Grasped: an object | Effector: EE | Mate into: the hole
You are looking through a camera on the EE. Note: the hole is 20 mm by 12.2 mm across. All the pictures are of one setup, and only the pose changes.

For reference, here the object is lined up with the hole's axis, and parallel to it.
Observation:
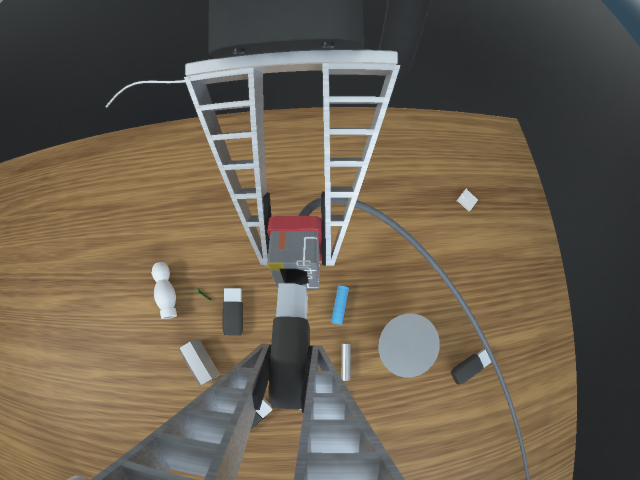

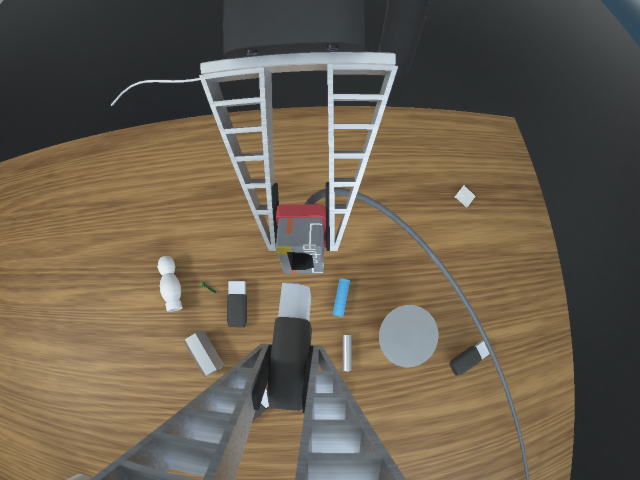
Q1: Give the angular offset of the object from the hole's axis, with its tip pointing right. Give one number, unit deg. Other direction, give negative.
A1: 2.9
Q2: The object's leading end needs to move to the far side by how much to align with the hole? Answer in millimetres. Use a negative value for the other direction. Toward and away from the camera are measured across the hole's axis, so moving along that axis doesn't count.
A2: 7.4
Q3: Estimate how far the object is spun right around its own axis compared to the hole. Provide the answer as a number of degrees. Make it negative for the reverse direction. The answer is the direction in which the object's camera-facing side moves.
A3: 0.0
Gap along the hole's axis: 18.9 mm

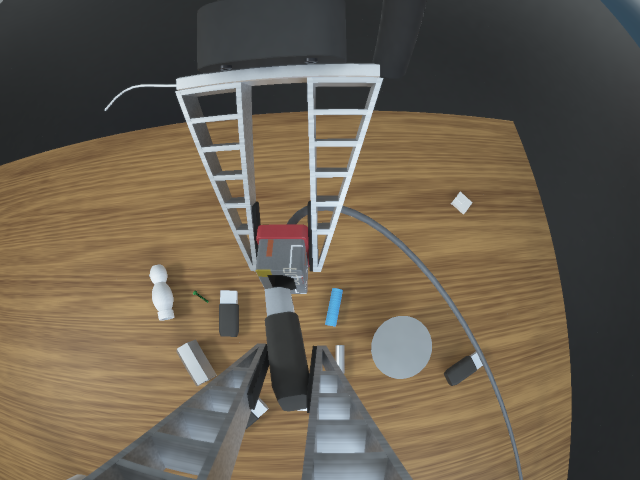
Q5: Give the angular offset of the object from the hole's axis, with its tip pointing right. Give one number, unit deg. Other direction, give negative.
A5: -9.3
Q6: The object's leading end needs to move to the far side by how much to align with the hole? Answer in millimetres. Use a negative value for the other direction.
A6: -1.7
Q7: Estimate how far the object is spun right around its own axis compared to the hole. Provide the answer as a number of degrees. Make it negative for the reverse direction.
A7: 0.0
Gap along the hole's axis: 7.8 mm

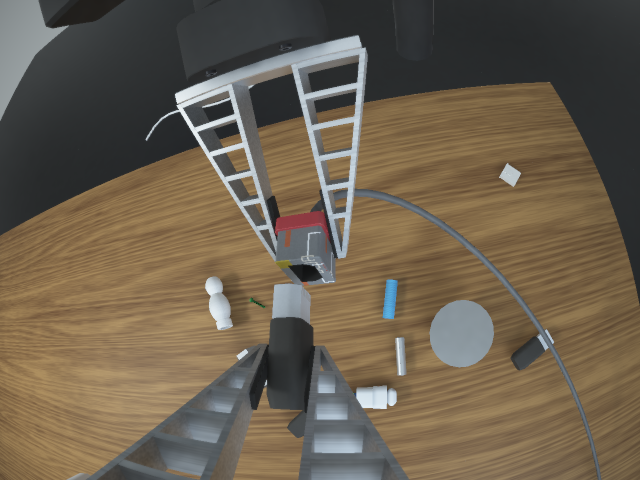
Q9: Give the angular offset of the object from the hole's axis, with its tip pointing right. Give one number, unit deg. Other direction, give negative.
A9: -0.7
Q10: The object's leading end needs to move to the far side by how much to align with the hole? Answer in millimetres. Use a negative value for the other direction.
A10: 3.4
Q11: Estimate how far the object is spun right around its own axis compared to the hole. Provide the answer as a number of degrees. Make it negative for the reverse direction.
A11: 1.2
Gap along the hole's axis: 10.8 mm

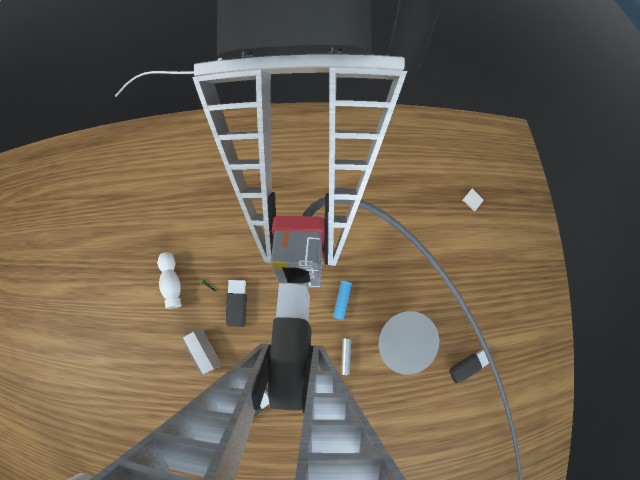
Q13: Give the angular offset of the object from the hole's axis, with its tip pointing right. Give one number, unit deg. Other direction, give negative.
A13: -1.0
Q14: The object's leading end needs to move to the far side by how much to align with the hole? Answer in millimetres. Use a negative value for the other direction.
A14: 4.9
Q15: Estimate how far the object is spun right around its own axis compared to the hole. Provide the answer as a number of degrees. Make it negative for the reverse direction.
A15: -2.4
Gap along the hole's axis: 9.3 mm
